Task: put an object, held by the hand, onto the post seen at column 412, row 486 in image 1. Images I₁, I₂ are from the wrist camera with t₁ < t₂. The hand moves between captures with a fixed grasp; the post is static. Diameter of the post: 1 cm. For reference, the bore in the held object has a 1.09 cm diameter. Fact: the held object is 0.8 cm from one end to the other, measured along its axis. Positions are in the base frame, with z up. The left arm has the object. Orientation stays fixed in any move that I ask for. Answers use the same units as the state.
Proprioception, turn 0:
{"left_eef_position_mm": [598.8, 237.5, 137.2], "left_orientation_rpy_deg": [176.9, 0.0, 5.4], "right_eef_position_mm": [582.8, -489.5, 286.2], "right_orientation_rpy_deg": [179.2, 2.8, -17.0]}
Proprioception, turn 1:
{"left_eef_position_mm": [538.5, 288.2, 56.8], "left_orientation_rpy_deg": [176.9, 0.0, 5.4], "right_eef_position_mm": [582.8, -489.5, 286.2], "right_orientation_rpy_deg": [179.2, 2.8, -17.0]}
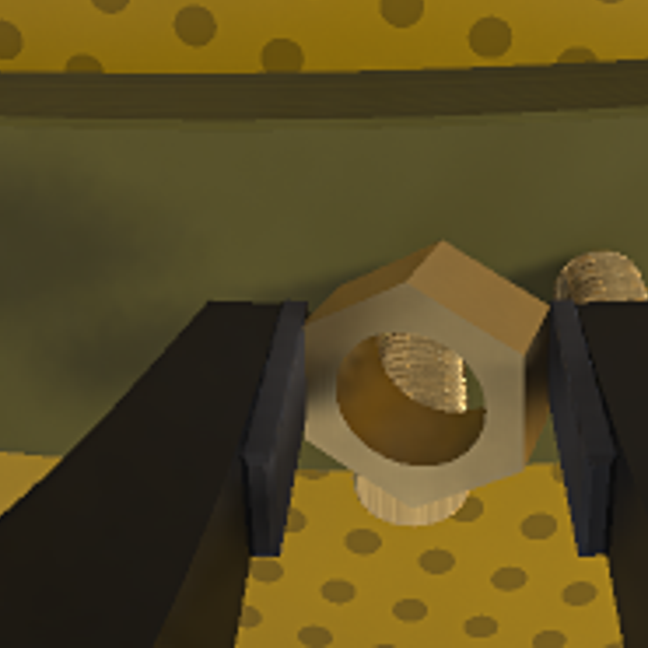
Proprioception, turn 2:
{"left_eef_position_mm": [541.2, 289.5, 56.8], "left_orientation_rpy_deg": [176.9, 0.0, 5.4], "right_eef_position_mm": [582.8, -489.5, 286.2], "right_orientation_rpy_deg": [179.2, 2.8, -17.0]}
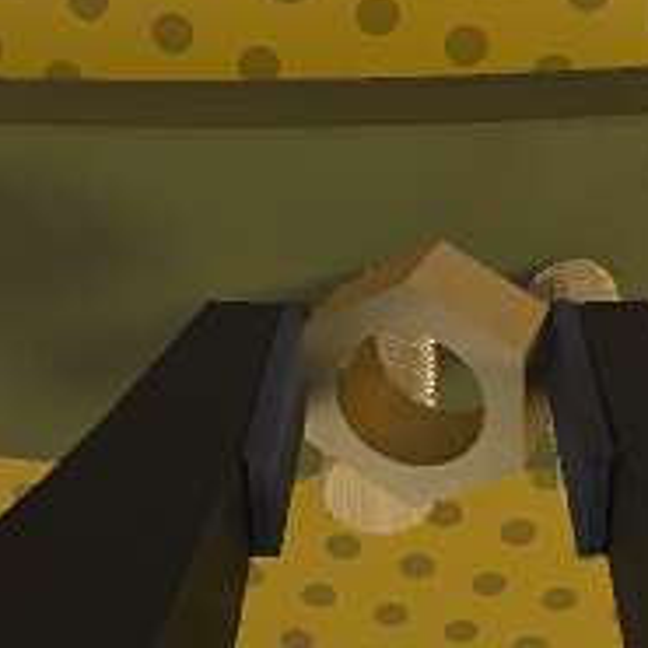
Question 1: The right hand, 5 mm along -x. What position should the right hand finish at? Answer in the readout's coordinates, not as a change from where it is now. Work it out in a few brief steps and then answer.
Now at [582.8, -489.5, 286.2]
Move by [-5.0, 0.0, 0.0]
x: 582.8 - 5.0 = 577.8
y: -489.5 + 0.0 = -489.5
z: 286.2 + 0.0 = 286.2
=> [577.8, -489.5, 286.2]
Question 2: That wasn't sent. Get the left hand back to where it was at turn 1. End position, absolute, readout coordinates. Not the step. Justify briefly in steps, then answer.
Now at [541.2, 289.5, 56.8]
Move by [-2.7, -1.3, 0.0]
x: 541.2 - 2.7 = 538.5
y: 289.5 - 1.3 = 288.2
z: 56.8 + 0.0 = 56.8
=> [538.5, 288.2, 56.8]
